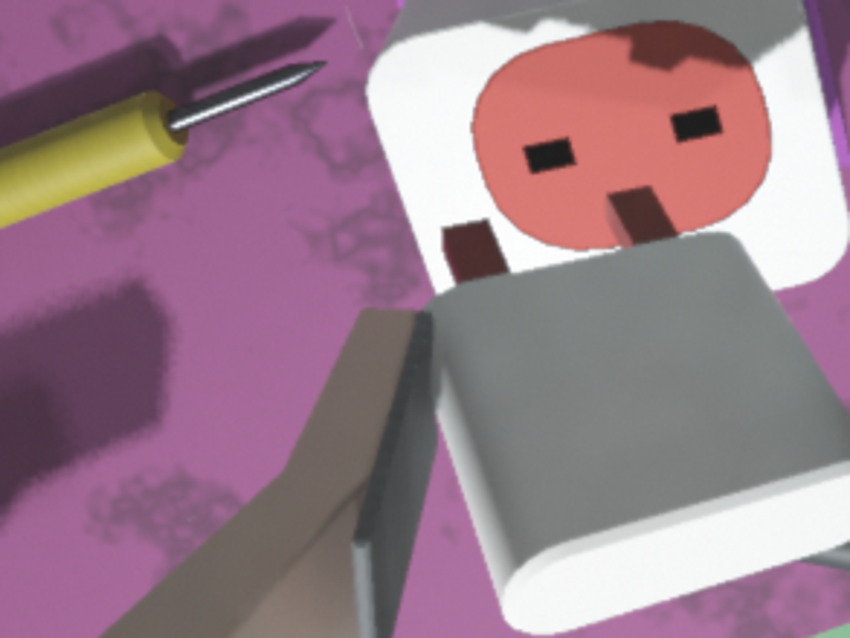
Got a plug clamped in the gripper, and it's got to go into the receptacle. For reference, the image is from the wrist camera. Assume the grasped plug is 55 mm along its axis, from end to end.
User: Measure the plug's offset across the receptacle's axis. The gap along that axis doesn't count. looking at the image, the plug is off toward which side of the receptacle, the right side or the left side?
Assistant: the left side

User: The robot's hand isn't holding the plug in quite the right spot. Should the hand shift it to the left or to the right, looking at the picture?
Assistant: It should shift it to the right.

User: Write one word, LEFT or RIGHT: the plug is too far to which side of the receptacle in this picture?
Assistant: LEFT

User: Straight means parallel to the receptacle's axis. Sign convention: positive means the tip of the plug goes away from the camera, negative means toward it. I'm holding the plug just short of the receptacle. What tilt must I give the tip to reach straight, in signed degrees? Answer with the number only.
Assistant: 9

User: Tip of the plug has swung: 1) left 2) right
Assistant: 1

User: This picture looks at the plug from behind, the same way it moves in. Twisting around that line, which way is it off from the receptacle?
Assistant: Clockwise.

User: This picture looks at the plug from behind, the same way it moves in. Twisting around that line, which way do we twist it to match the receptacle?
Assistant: Counterclockwise.
